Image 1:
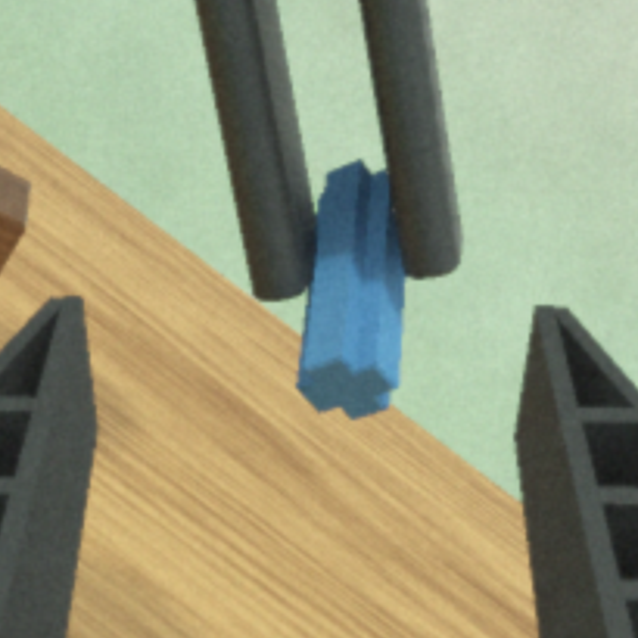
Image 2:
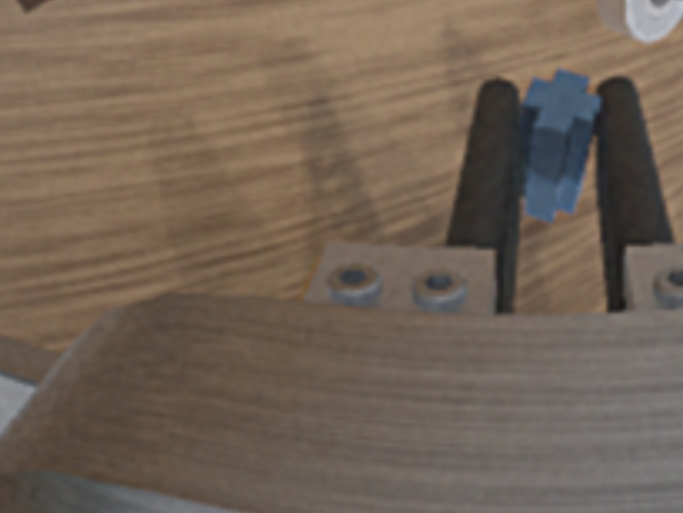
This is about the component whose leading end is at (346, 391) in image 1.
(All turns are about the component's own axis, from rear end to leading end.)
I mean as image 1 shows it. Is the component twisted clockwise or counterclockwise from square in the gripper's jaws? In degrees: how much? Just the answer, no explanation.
19° counterclockwise
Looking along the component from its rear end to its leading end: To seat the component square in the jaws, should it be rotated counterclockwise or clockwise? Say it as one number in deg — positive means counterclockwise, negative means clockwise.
+19
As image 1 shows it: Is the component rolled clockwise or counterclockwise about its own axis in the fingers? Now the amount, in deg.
19° counterclockwise
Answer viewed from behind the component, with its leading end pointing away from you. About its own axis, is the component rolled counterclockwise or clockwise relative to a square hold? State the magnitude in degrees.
19° clockwise
